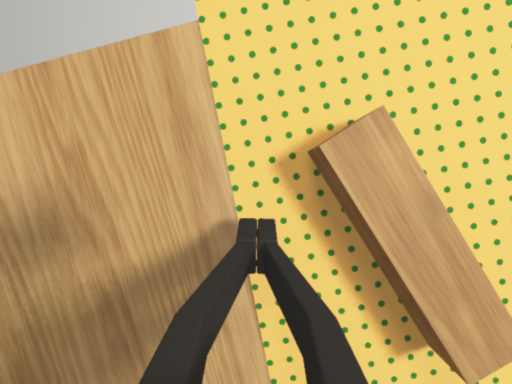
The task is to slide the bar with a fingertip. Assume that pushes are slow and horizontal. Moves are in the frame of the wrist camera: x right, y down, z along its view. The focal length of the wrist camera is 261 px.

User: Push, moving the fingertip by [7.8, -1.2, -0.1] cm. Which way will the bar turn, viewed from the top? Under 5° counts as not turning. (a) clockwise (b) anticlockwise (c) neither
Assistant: a

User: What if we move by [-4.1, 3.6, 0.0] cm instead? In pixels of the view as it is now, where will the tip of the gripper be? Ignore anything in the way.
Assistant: [184, 298]
